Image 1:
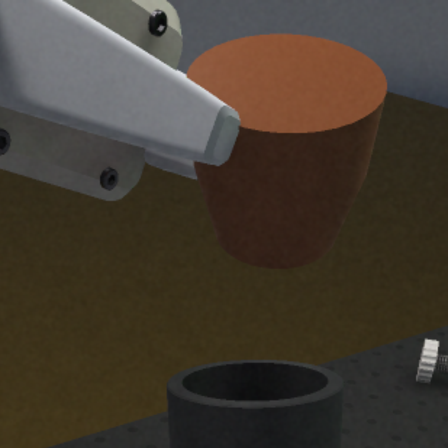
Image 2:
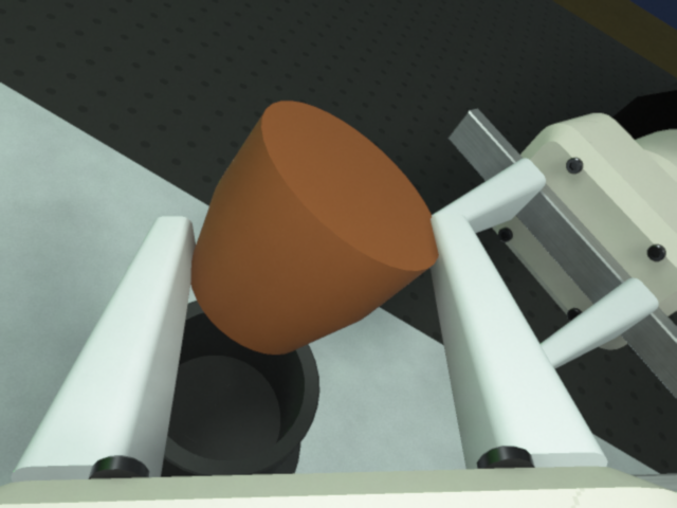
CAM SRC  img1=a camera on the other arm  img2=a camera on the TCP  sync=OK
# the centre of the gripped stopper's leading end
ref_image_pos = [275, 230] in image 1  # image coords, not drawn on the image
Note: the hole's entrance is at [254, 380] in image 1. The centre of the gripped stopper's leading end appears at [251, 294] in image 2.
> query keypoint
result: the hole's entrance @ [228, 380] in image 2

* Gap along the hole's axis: 31.6 mm
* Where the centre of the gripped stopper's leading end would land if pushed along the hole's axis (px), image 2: [230, 357]
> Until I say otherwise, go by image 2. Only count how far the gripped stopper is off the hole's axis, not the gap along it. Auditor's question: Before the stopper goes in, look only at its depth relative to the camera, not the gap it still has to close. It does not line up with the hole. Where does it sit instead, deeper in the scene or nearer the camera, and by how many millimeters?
Deeper in the scene, 5.0 mm
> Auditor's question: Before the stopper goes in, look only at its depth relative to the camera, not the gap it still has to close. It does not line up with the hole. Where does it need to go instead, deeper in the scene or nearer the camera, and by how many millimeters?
Nearer the camera, 5.0 mm
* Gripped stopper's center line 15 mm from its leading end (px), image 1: [280, 159]
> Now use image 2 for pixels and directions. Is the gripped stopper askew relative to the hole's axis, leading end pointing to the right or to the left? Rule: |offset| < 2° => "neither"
Left
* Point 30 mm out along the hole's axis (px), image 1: [254, 238]
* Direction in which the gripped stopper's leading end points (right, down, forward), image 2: [-0.61, 0.62, 0.49]
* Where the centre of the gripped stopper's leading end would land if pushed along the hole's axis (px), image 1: [274, 383]
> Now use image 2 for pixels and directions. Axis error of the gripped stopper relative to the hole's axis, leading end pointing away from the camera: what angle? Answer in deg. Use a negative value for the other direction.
-24
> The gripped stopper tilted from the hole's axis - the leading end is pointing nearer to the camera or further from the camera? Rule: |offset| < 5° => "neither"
Nearer
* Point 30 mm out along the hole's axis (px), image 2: [248, 325]
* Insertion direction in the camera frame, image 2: [-0.25, 0.48, 0.84]
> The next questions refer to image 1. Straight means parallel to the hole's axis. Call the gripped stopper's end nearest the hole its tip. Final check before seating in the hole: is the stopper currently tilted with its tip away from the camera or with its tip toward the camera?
It is tilted with its tip 30° away from the camera.
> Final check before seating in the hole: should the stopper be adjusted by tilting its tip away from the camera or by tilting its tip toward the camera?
It should be adjusted by tilting its tip 30° toward the camera.
